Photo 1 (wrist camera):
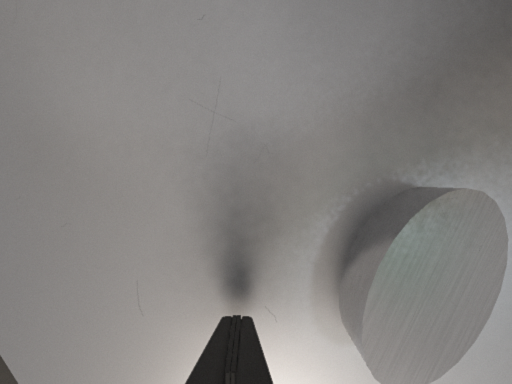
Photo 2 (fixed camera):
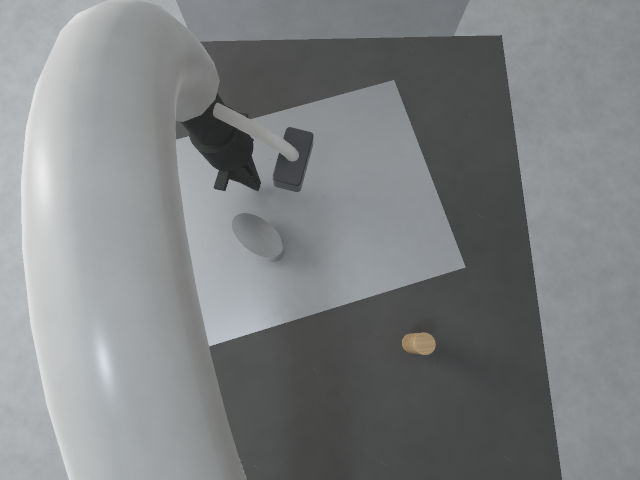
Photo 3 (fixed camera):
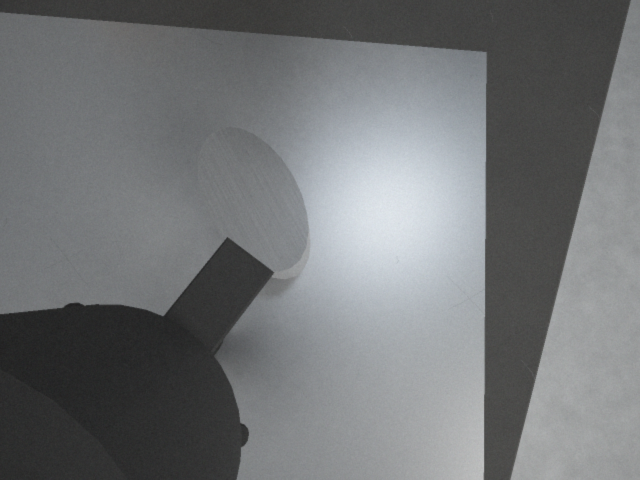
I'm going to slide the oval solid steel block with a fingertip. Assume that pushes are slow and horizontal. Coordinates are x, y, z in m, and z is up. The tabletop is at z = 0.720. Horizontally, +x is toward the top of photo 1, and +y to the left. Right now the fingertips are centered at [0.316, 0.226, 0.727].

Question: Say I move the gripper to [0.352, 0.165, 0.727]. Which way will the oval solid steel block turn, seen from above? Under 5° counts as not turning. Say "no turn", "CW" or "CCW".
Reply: CW

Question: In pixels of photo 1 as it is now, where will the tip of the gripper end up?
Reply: [371, 243]

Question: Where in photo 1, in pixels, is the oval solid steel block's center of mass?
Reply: [412, 277]

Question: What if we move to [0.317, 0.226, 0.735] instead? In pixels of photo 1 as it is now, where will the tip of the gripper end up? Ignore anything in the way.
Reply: [235, 328]
